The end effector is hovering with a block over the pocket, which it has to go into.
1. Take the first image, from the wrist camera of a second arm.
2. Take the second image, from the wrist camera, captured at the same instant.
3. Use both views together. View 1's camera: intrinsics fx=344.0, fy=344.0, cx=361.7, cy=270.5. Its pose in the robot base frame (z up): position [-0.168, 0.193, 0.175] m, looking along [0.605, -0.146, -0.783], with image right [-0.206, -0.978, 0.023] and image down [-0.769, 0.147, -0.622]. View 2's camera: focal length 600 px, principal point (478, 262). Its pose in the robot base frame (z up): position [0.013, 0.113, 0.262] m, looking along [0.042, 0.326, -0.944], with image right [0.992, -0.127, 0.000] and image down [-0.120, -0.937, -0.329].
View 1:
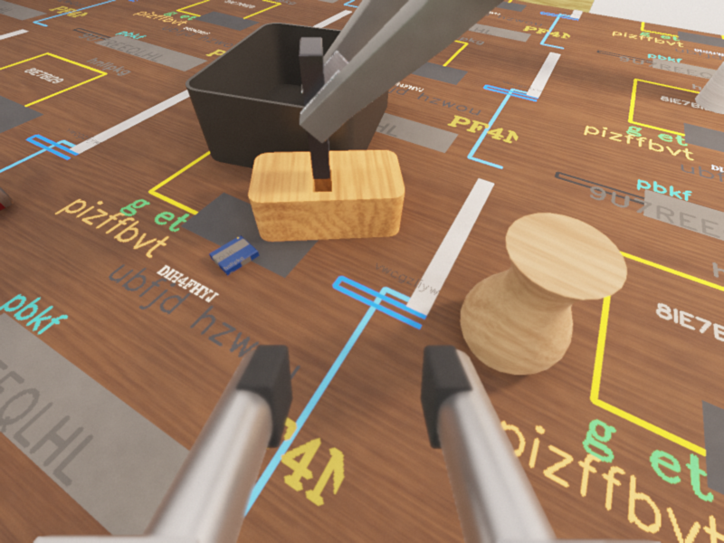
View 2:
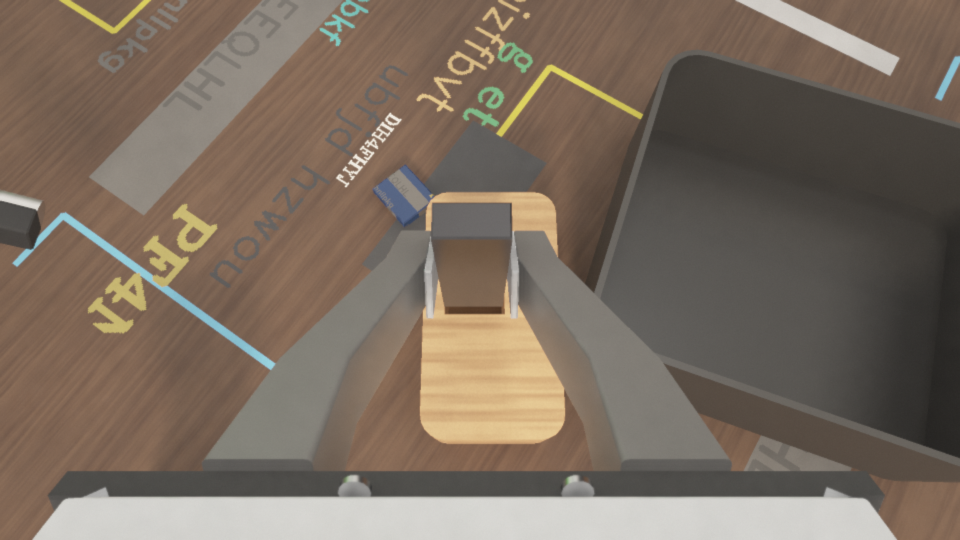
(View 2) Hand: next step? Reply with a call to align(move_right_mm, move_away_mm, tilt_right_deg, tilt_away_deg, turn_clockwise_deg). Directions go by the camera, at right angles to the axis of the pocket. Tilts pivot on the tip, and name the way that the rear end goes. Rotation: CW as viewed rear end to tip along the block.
align(0.4, 0.1, 0, 0, 0)
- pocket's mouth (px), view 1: (322, 180)
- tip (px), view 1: (321, 169)
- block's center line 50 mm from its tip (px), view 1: (314, 87)
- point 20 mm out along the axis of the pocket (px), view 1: (320, 153)
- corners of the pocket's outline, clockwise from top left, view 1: (312, 169), (331, 169), (332, 191), (312, 192)
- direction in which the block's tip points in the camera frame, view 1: [-0.02, 0.62, 0.78]
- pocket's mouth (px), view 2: (474, 299)
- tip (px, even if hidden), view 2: (473, 293)
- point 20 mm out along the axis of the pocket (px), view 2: (474, 284)
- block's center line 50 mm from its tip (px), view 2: (472, 245)
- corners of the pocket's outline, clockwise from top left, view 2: (444, 283), (504, 283), (504, 314), (444, 314)
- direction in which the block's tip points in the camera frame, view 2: [0.00, 0.33, 0.94]
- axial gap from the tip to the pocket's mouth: 9 mm
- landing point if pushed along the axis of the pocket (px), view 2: (473, 299)
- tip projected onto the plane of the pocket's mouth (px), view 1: (322, 180)
